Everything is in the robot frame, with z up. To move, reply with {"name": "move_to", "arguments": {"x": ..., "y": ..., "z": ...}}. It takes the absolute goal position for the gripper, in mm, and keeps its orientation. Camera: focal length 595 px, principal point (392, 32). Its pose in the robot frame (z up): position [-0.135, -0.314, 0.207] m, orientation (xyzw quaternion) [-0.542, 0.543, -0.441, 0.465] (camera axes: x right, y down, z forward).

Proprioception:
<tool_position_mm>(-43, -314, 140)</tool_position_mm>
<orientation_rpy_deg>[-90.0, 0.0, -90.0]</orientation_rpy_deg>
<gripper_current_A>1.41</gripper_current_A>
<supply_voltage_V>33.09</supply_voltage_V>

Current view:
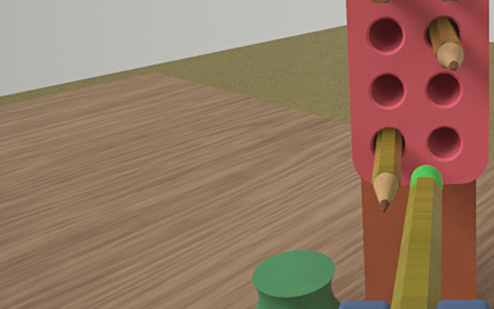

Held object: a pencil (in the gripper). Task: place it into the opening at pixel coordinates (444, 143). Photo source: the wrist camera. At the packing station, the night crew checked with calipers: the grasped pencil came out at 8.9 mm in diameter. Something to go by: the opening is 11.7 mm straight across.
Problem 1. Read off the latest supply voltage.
33.09 V

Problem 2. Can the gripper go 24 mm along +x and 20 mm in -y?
{"name": "move_to", "arguments": {"x": -19, "y": -334, "z": 140}}
